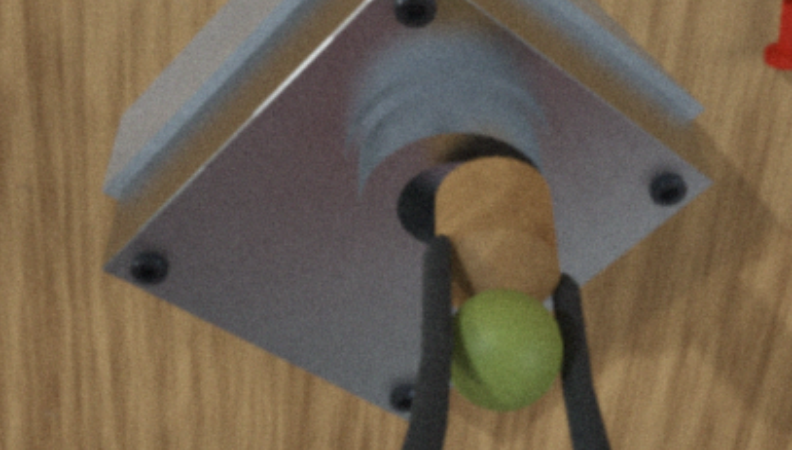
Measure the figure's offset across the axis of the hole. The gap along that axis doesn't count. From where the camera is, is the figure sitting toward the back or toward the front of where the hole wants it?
front

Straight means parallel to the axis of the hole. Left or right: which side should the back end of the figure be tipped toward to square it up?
Right

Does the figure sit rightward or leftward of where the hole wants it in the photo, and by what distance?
Rightward, 5.7 mm
